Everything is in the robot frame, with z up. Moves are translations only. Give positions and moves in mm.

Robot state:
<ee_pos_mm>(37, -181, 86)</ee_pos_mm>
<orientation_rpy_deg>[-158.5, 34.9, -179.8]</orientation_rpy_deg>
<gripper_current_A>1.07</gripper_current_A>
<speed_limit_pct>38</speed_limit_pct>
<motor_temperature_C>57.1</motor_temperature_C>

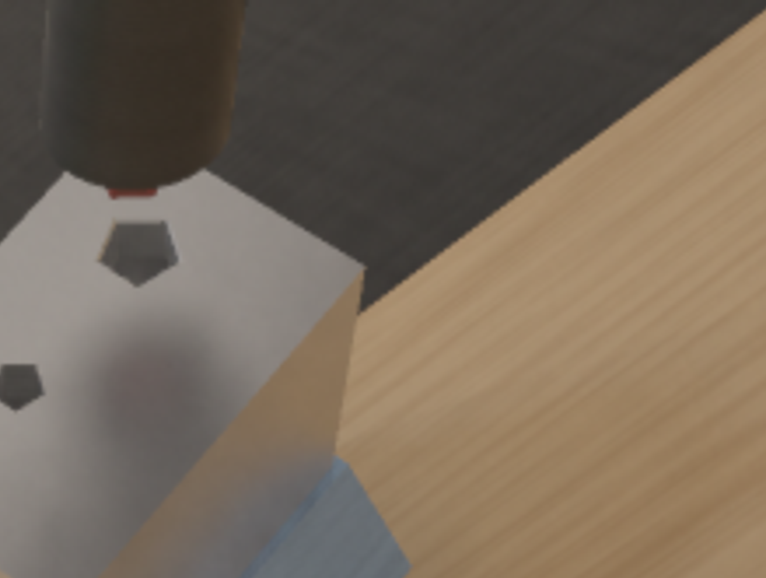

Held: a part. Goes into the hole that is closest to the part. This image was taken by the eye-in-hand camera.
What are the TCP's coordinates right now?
(37, -181, 86)
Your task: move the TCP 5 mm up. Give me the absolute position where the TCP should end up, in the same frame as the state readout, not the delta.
(37, -181, 91)
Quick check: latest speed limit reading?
38%
